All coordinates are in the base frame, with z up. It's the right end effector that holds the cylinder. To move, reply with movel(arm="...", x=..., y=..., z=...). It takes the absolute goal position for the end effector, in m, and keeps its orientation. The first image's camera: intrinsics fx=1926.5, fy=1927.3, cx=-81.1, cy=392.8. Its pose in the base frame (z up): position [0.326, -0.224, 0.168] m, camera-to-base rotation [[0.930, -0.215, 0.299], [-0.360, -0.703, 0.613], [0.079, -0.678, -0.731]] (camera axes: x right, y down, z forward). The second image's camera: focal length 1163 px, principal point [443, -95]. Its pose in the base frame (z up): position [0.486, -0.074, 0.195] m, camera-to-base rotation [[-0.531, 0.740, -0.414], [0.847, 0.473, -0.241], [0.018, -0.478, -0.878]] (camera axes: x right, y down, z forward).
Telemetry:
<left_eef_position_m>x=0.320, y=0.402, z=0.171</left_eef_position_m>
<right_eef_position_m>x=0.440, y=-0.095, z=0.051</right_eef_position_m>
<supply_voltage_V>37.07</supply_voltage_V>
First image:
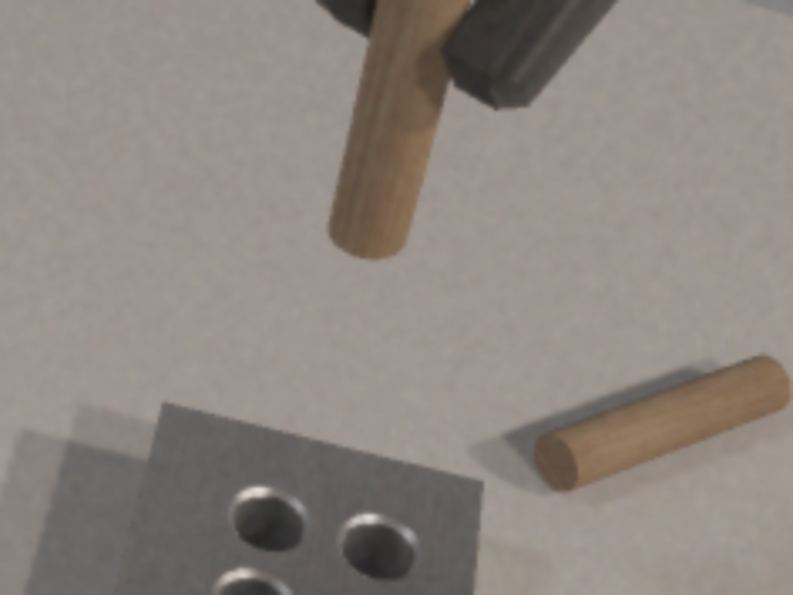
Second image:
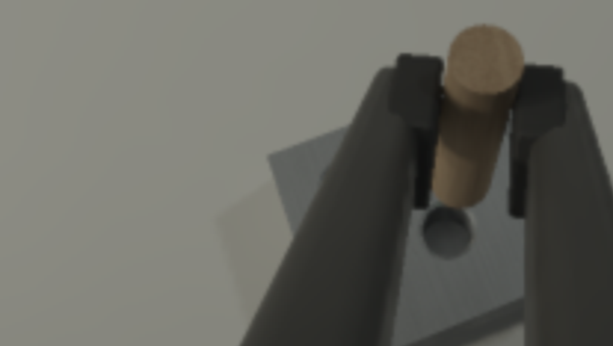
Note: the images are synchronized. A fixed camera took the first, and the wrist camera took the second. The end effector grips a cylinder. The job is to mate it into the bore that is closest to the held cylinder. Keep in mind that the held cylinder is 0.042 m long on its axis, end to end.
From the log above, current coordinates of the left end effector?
x=0.320, y=0.402, z=0.171
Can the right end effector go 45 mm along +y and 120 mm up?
movel(arm="right", x=0.440, y=-0.050, z=0.171)
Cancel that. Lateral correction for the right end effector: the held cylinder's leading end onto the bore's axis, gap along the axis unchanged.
movel(arm="right", x=0.437, y=-0.098, z=0.051)
